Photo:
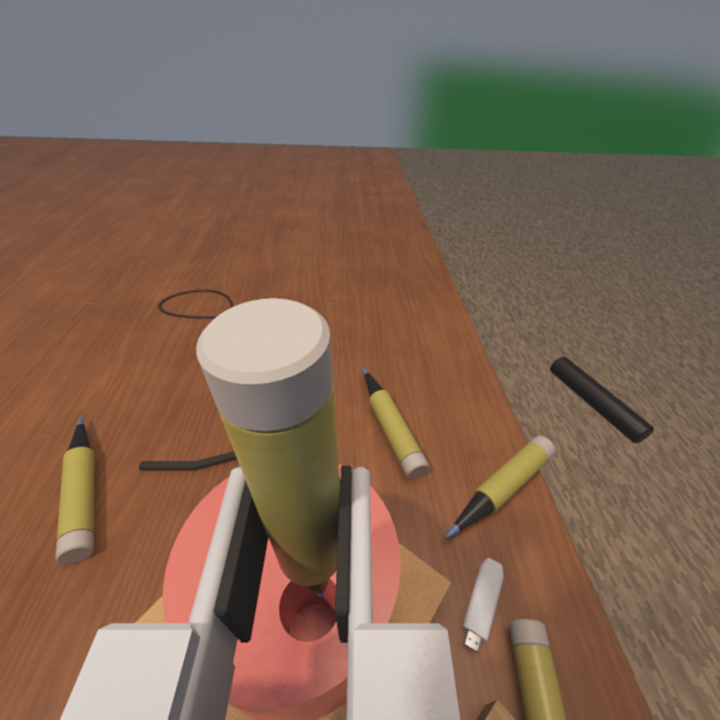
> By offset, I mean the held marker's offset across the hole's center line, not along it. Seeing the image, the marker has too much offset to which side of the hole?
The right
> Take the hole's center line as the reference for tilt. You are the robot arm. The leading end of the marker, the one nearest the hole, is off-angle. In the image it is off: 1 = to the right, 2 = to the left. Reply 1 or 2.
1
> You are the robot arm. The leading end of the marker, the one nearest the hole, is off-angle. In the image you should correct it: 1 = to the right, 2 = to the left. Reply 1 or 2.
2
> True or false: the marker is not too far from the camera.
False
